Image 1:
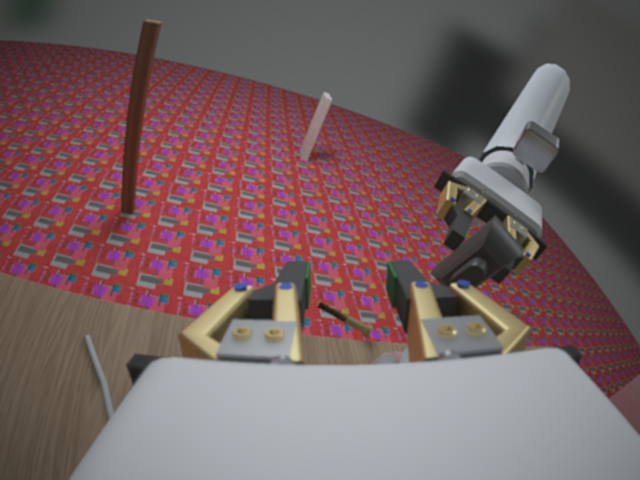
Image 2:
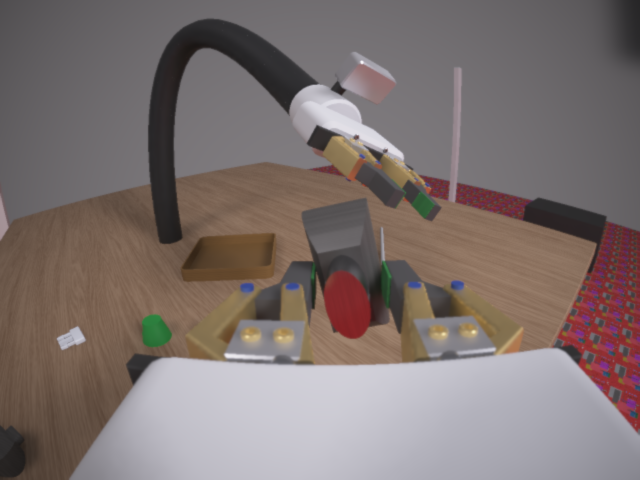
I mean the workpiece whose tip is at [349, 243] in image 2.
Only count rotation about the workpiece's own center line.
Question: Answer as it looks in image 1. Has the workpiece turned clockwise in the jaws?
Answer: yes
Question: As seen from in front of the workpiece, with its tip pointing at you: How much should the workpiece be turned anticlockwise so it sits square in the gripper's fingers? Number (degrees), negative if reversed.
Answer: 13
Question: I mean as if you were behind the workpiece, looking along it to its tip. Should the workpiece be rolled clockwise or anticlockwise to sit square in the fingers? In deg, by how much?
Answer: 13 degrees clockwise
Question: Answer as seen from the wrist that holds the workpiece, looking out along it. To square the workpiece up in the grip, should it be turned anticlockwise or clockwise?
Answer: clockwise
